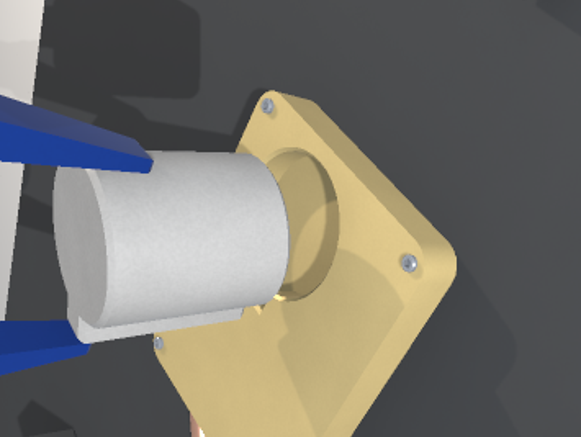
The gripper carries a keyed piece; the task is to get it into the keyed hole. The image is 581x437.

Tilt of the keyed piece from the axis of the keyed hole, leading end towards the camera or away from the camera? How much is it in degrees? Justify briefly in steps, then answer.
If it were straight, the keyed piece would be seen about 55° from end-on
It's seen about 64° from end-on
Its rear end leans 64 - 55 = 9° away from the camera, so its leading end points towards the camera
Final answer: 9° towards
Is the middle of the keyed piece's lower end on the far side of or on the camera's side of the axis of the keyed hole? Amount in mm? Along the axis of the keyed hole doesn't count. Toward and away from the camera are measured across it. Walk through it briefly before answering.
Leading end at [253, 229], keyed hole at [286, 224]
Gap along the axis ≈ 13.0 mm
Pushed straight in, it lands at [292, 232]
Its miss has a component of 6.2 px towards the camera
Scale that way ≈ 2.22 px/mm
Offset = 6.2 / 2.22 = 2.8 mm
Final answer: 2.8 mm to the camera's side
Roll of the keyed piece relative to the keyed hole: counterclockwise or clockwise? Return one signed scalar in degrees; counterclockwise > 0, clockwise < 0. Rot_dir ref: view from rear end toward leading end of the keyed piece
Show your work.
Across its leading end, its midline runs from [239, 295] to [270, 156]
Matched to the keyed hole, that would run from [236, 291] to [273, 160]
So it's rolled about 4° counterclockwise
Final answer: 4
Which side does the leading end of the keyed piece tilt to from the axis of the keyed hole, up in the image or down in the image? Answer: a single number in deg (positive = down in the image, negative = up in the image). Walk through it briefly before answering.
Leading end at [253, 229]
30 mm back along its center line: [136, 237]
If it were straight, that would be at [144, 223]
The difference has a component of 14.0 px down in the image
At about 4.16 px/mm, that's 14.0 / 4.16 = 3.4 mm
Its rear end leans asin(3.4 / 30) = 7° that way, so its leading end points up in the image
Final answer: -7
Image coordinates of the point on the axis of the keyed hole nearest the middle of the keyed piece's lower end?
[247, 222]
